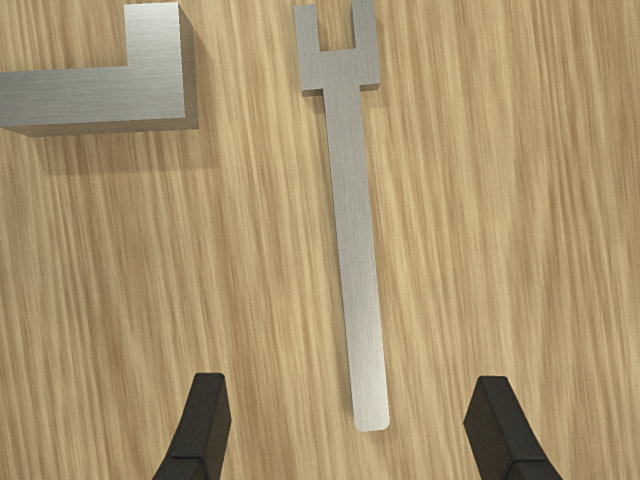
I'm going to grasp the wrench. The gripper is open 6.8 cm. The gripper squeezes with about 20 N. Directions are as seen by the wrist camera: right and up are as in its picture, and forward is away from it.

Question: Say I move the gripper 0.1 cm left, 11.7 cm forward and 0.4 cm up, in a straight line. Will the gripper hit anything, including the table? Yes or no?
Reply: Yes

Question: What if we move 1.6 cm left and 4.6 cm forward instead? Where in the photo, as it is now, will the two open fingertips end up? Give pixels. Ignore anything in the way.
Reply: [213, 352] and [385, 354]

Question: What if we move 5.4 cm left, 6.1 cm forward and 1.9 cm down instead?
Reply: [134, 387] and [292, 389]
